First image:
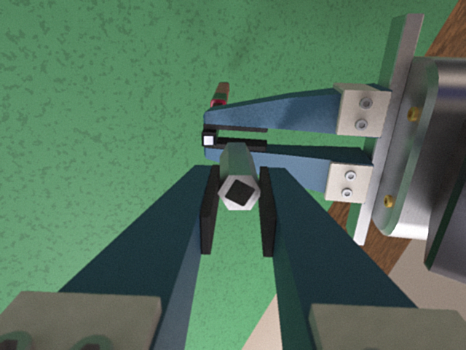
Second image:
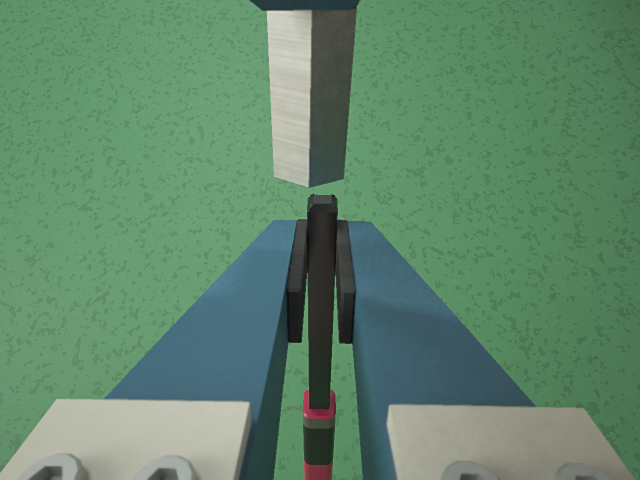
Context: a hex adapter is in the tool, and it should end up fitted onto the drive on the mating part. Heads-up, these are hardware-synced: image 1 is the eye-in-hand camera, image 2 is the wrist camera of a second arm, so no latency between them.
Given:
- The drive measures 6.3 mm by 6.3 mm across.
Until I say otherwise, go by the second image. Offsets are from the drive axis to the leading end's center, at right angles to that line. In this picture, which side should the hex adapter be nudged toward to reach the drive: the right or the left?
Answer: It should be nudged toward the right.
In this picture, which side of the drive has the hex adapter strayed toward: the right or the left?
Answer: It has strayed toward the left.
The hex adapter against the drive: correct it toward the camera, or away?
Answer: away
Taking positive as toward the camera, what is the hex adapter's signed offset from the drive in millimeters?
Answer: +11.7 mm
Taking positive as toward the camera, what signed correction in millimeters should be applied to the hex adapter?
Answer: -11.7 mm
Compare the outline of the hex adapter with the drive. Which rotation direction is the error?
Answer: Clockwise
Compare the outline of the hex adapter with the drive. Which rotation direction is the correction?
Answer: Counterclockwise
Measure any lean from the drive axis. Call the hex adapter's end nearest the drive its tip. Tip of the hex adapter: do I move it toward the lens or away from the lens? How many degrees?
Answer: Toward the lens, 1.9°
